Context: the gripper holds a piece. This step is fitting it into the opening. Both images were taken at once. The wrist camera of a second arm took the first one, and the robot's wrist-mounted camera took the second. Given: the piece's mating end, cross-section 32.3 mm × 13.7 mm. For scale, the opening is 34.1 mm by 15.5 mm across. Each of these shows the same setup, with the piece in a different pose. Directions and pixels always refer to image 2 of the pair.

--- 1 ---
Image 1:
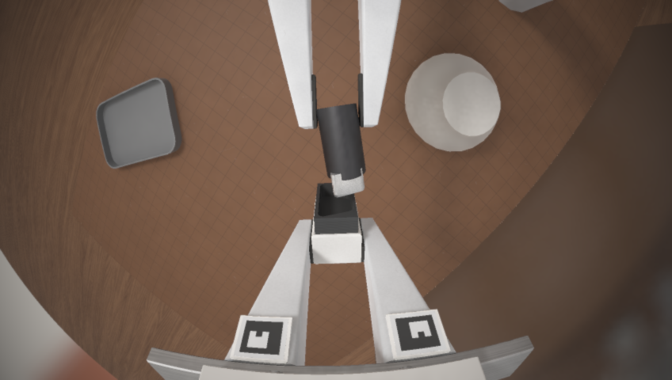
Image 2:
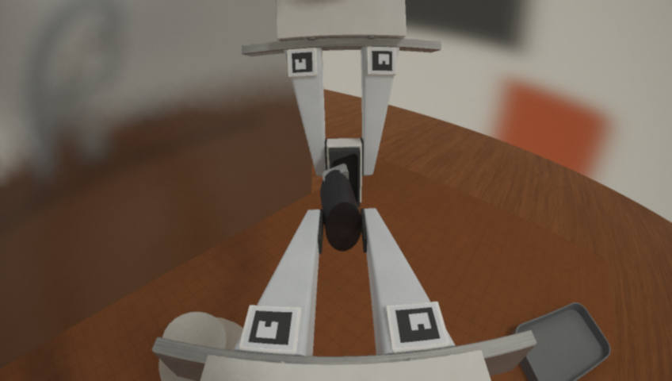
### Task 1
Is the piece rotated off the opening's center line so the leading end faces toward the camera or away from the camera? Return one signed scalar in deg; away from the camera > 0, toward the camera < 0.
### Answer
-8
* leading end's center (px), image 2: (334, 187)
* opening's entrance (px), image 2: (345, 180)
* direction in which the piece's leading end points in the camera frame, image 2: [-0.13, -0.54, 0.83]

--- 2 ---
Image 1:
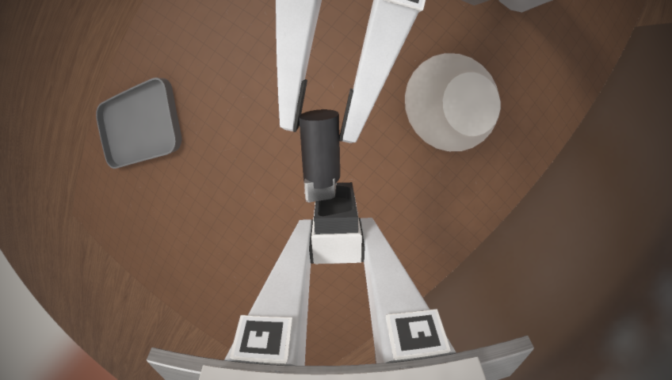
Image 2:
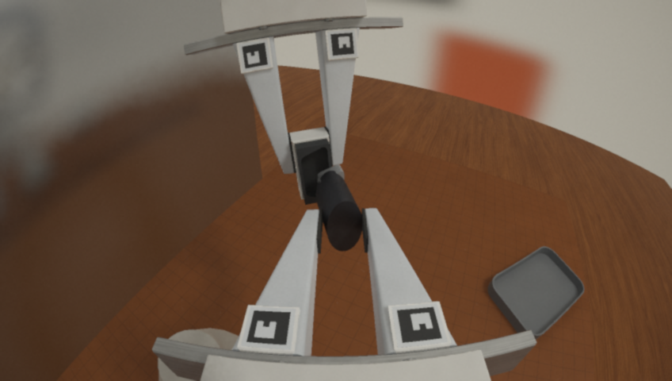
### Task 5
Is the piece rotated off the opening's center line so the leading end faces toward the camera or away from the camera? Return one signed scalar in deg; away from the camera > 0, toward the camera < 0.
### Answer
0
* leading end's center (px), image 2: (329, 188)
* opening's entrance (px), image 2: (316, 175)
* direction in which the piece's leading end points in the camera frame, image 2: [-0.23, -0.51, 0.83]

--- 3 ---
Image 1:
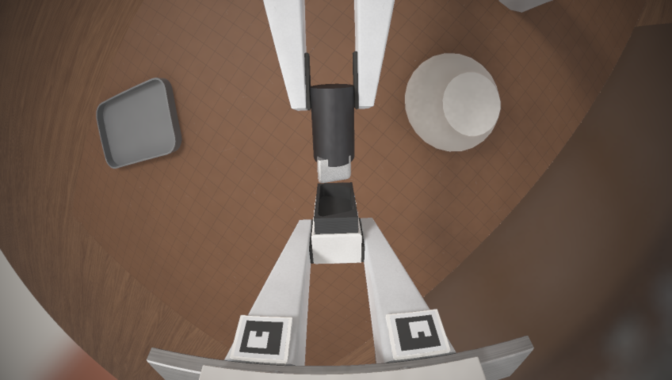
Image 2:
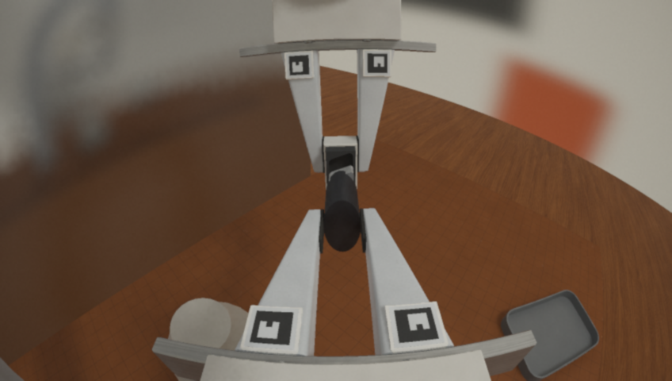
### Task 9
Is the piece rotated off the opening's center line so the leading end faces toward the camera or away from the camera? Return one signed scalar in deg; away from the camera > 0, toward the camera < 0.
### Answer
0
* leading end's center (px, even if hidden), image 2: (341, 189)
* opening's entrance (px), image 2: (341, 177)
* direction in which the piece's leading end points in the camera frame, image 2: [0.01, -0.50, 0.86]

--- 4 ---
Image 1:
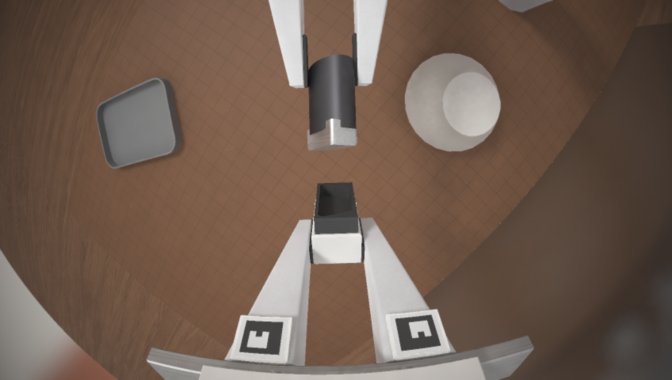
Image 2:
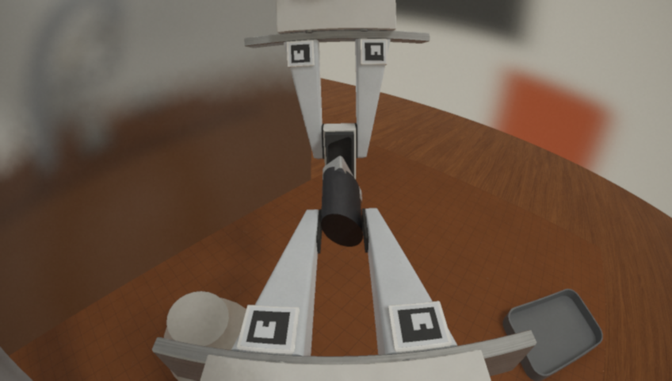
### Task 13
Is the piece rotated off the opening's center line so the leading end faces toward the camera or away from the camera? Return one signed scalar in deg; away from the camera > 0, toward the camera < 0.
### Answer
-21
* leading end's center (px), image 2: (341, 177)
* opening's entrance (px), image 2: (340, 161)
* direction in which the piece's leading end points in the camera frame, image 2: [0.00, -0.75, 0.66]

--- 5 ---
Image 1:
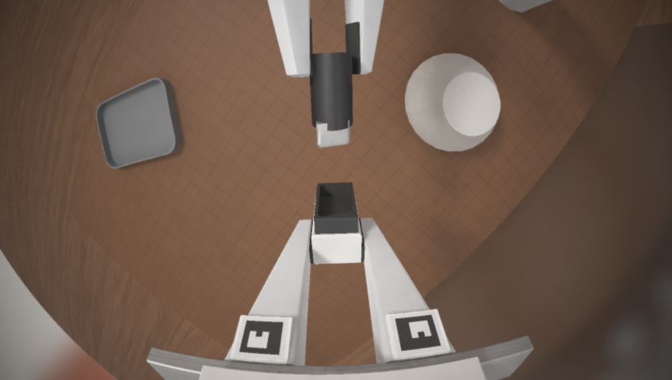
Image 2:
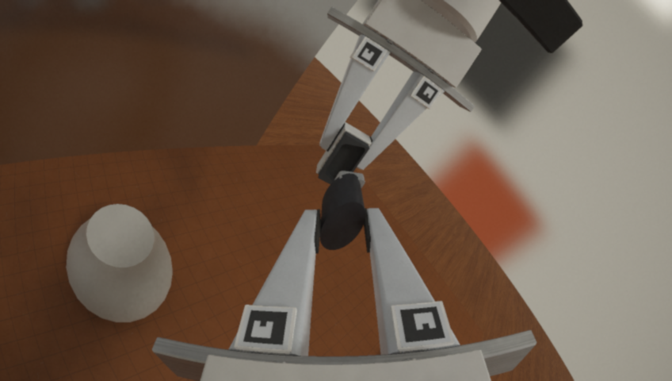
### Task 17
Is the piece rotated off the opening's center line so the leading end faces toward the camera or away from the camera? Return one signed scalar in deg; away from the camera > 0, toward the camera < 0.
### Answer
+1
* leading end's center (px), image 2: (340, 190)
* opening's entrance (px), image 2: (343, 163)
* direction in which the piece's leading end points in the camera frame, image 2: [-0.01, -0.48, 0.88]

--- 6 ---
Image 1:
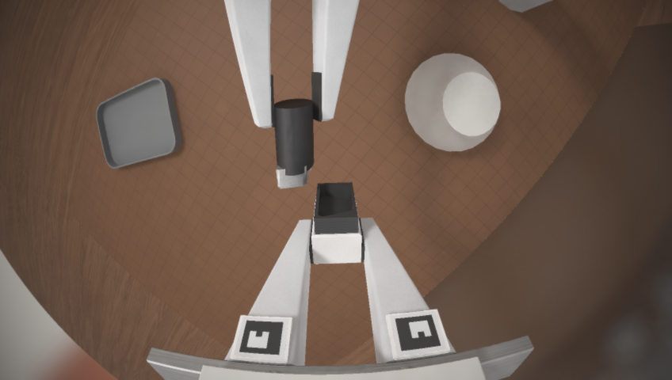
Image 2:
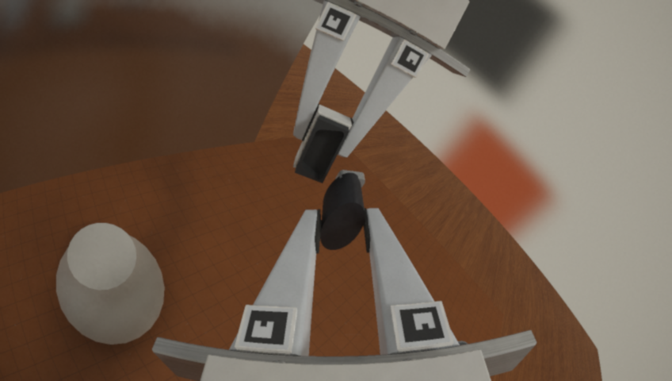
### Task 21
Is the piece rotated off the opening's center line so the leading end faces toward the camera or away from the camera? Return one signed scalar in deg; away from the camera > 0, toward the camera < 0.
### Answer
+2
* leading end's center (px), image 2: (341, 189)
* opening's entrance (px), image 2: (320, 152)
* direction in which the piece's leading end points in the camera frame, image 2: [0.01, -0.50, 0.86]
